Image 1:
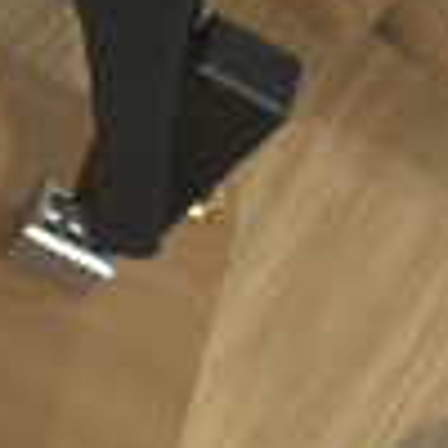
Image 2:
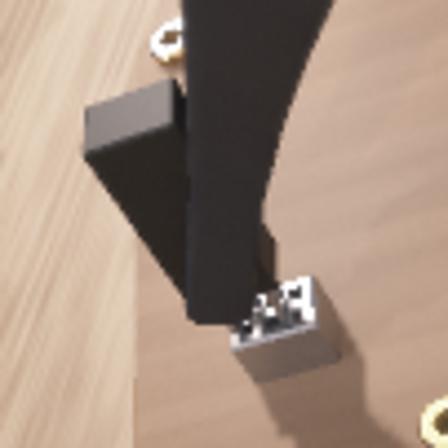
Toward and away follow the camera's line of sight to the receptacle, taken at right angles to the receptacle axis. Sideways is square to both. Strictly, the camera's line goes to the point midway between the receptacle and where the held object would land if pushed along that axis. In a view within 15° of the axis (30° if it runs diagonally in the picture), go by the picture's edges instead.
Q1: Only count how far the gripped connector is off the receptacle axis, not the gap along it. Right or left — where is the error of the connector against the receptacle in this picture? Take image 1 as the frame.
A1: Right
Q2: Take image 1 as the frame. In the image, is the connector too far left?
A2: No
